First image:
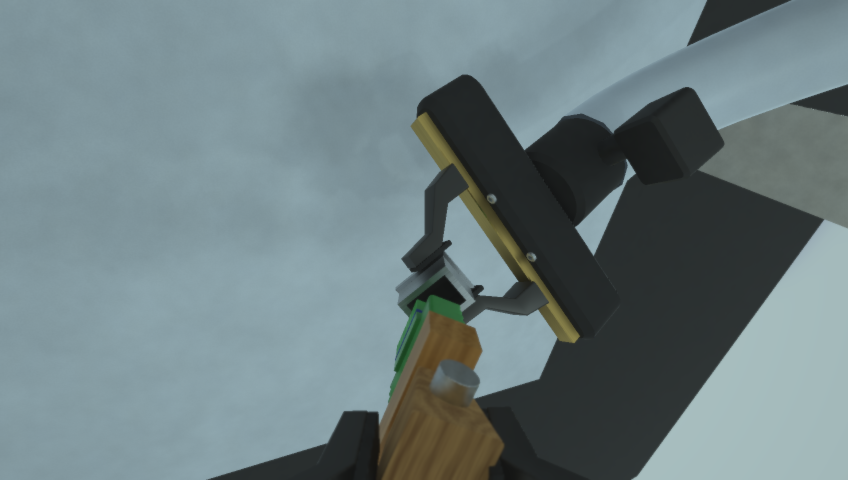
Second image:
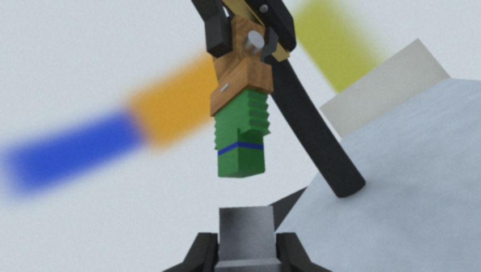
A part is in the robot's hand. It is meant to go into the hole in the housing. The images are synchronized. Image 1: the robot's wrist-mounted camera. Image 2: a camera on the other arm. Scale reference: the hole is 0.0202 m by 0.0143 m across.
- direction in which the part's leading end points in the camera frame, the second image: [0.04, 0.95, -0.30]
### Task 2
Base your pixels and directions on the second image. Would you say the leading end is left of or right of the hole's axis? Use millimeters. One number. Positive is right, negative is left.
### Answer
-1
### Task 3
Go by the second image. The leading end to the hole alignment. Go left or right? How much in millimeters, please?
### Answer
right, 1 mm
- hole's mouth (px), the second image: [243, 206]
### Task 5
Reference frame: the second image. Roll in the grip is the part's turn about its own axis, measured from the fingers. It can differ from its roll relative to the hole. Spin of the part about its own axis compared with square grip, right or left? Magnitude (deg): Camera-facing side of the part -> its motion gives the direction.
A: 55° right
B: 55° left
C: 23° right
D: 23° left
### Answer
D
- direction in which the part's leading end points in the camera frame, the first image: [-0.03, -0.20, 0.98]
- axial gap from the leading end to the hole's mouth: 14 mm
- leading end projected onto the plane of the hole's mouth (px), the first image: [424, 314]
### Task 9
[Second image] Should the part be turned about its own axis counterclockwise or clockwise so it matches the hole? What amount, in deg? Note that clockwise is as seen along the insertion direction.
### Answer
clockwise, 28°
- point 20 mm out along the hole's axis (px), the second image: [242, 159]
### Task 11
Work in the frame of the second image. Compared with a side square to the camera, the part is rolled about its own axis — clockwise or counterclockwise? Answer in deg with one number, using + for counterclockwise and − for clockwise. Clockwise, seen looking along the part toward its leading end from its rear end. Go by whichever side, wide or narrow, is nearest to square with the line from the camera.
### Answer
31
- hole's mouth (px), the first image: [436, 302]
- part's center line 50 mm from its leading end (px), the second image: [237, 81]
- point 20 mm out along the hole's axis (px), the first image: [438, 322]
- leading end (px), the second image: [240, 175]
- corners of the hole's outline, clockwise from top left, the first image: [406, 305], [444, 274], [466, 300], [428, 330]
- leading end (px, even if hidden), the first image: [424, 328]
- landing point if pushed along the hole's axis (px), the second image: [241, 207]
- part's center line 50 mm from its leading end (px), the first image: [425, 409]
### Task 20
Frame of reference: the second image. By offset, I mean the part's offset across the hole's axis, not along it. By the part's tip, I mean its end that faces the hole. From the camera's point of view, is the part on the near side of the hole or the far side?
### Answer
The far side.
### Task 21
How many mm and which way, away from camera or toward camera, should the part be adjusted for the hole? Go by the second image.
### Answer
7 mm toward the camera.
